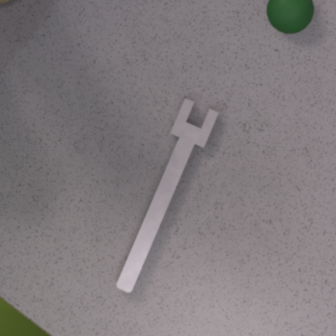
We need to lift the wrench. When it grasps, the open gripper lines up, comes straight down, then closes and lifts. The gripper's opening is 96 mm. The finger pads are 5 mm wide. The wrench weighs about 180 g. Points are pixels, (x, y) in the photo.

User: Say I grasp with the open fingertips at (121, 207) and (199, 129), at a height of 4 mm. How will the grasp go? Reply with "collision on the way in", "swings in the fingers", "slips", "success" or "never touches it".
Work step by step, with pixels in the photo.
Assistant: Way in: a finger hits the wrench at (198, 127).
Answer: collision on the way in
